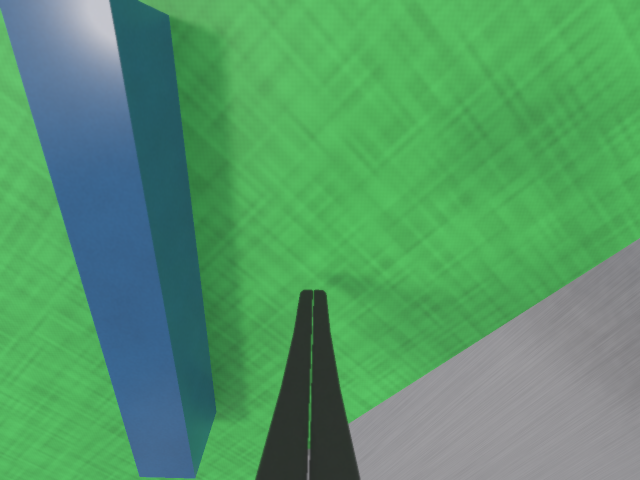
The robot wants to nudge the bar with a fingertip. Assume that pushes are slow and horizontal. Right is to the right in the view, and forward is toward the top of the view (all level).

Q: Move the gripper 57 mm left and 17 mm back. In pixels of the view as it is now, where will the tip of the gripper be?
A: (138, 340)

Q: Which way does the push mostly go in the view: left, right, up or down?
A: left

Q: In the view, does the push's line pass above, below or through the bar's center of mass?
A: Below it

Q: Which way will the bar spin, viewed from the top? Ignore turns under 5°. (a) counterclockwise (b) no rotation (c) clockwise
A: c
